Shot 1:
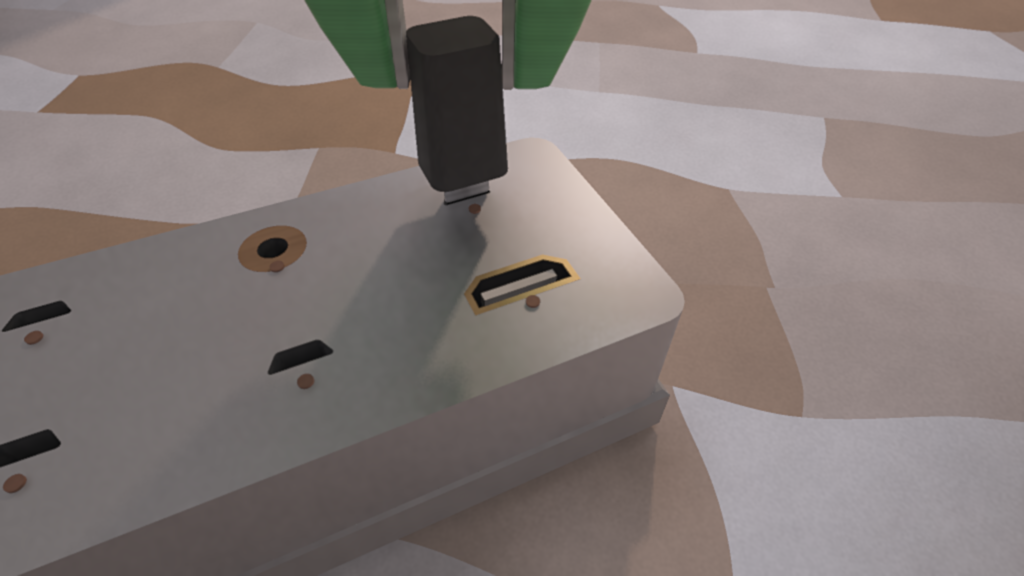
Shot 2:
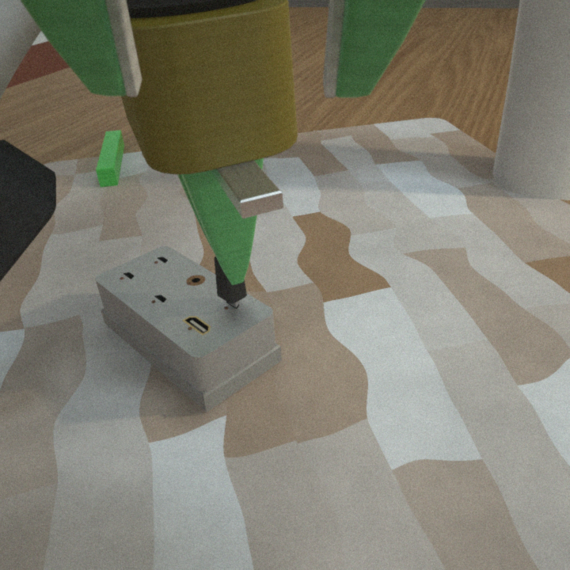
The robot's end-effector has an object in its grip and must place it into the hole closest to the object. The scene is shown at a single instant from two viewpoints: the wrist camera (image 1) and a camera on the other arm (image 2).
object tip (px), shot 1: [464, 192]
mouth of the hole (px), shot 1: [464, 193]
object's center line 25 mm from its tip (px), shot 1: [452, 40]
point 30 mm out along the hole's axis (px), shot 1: [449, 3]
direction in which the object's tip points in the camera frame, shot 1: [0.00, 0.67, 0.75]
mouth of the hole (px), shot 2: [233, 304]
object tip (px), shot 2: [233, 303]
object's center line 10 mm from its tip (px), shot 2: [231, 286]
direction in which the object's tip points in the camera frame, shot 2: [0.05, 0.82, 0.56]
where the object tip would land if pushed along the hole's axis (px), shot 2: [233, 304]
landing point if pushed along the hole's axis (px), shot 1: [465, 194]
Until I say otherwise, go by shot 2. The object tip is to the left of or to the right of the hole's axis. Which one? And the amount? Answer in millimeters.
left, 0.1 mm
